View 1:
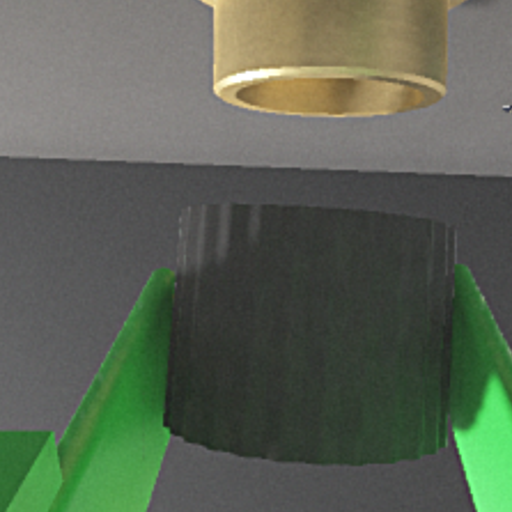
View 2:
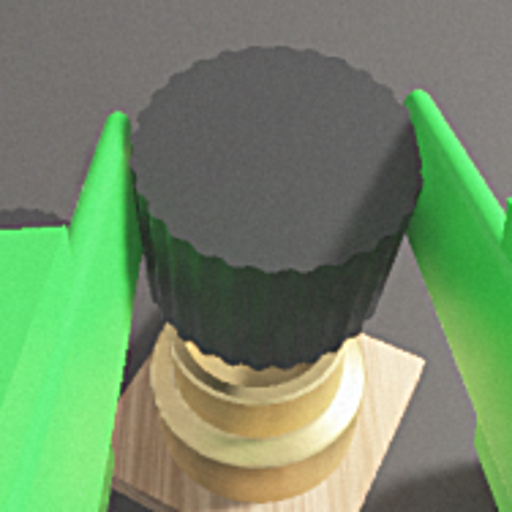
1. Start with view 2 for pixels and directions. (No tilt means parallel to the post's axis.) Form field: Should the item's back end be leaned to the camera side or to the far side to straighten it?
The back end should be leaned 5° to the far side.
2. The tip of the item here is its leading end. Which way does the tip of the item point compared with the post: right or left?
Left
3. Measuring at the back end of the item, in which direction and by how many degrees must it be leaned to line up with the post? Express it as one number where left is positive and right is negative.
+3°
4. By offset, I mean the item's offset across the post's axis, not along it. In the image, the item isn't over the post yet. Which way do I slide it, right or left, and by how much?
Left, 1.4 mm
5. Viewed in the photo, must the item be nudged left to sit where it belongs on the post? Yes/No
Yes
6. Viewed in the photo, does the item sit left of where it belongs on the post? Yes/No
No
